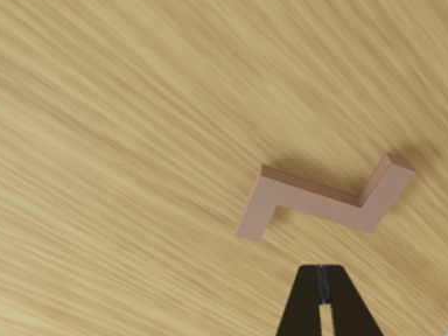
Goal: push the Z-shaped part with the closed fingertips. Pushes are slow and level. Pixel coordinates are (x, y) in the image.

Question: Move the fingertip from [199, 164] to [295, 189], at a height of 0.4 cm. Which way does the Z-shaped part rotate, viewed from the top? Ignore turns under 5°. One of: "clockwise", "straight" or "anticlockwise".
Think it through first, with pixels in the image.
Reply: In the image, it goes mostly right.
The center of mass is at [318, 200].
The push's line passes through the center of mass.
Pushing right, through the center of mass, slides it with almost no turn.
Answer: straight
